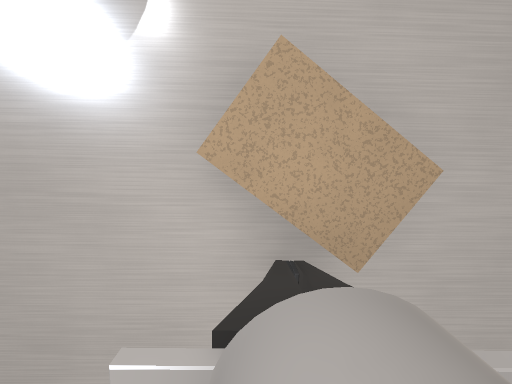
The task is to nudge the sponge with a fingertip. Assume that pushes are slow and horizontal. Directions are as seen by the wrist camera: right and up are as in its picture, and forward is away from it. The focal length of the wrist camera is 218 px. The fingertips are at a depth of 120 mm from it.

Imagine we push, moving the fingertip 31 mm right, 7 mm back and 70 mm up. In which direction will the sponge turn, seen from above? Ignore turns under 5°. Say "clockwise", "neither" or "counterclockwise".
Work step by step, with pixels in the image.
The push goes from [288, 272] to [351, 143].
In the image, it goes mostly up.
The center of mass is at [313, 162].
The push's line passes right of the center of mass.
Pushing up, right of the center of mass, turns it counterclockwise.
Answer: counterclockwise
